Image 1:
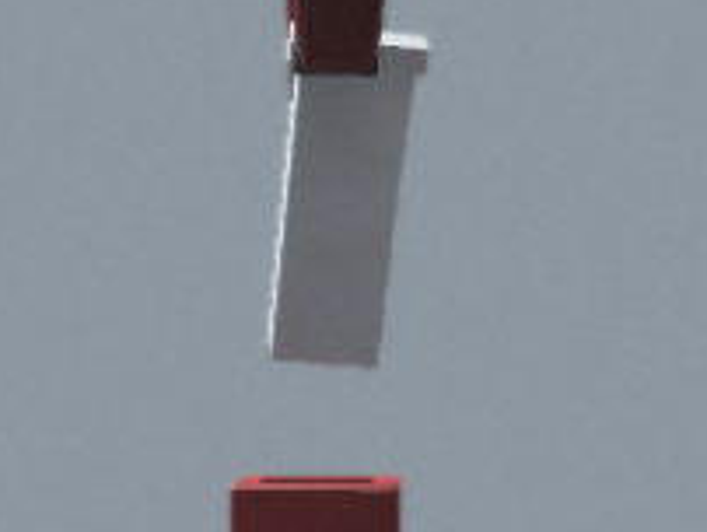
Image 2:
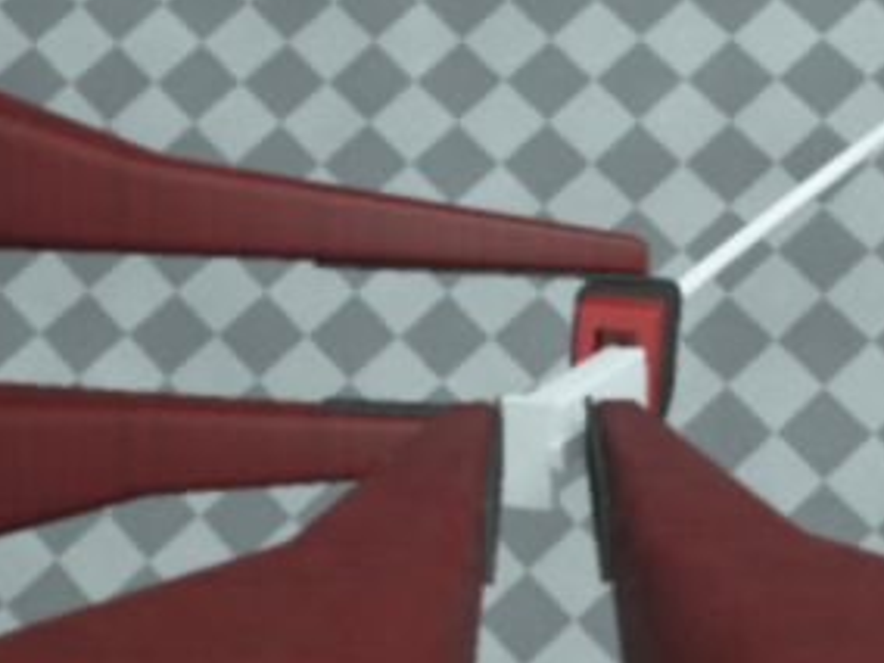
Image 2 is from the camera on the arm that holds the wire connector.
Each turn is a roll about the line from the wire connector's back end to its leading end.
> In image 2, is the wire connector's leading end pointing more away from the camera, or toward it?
Away
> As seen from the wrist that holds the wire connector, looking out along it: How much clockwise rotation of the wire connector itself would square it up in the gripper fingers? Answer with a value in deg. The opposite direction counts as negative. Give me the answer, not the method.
2
